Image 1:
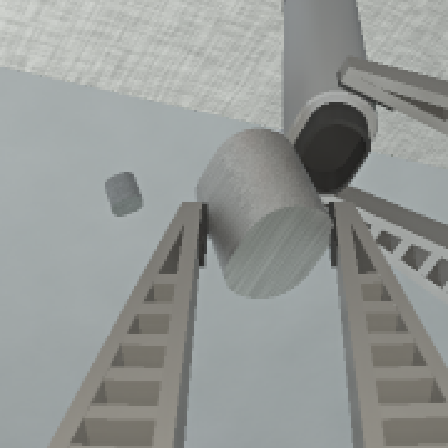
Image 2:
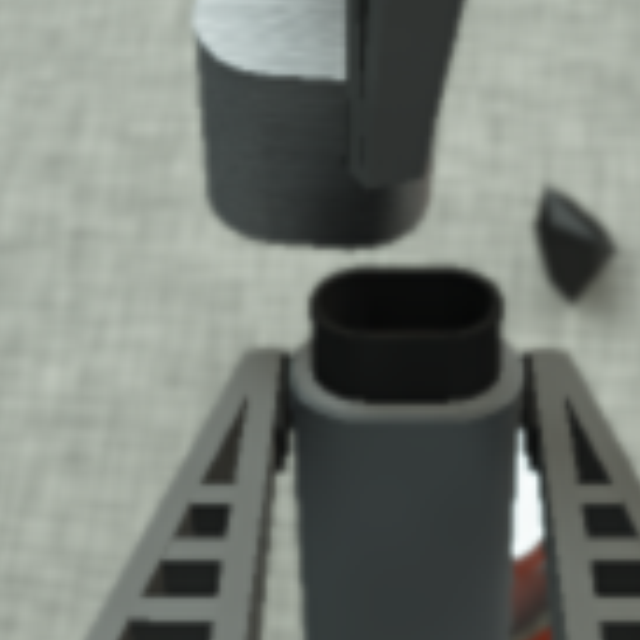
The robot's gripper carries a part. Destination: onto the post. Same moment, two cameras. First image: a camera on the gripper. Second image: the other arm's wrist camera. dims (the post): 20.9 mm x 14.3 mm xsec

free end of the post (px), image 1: (331, 158)
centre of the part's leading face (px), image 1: (244, 174)
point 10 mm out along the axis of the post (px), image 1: (333, 183)
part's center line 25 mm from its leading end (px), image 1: (277, 250)
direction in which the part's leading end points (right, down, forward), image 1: [-0.30, -0.62, 0.73]
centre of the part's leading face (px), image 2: (319, 185)
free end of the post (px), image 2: (406, 300)
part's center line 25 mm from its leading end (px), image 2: (319, 20)
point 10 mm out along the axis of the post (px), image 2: (406, 218)
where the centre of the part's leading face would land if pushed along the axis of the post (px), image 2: (320, 221)
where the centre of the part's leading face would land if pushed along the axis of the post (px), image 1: (245, 162)

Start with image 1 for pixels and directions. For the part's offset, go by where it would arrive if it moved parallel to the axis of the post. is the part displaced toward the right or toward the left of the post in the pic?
toward the left

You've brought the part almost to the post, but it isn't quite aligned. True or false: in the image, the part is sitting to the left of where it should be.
True

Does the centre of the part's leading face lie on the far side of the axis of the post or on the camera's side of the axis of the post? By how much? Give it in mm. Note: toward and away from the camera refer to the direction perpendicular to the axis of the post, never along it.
far side, 1.1 mm

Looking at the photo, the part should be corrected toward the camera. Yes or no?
Yes

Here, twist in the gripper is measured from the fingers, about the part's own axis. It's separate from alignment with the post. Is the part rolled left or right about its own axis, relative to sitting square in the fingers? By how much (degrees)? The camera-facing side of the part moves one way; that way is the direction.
right, 31°

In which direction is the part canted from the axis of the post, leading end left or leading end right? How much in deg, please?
left, 18°

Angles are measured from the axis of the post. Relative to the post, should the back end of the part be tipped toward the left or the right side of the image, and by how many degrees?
Toward the left side, 18 degrees

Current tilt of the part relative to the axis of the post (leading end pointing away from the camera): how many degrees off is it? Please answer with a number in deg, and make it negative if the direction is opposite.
-7

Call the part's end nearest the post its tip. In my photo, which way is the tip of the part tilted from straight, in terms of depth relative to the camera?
Toward the camera

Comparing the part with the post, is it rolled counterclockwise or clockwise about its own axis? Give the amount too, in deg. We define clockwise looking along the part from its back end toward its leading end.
clockwise, 4°
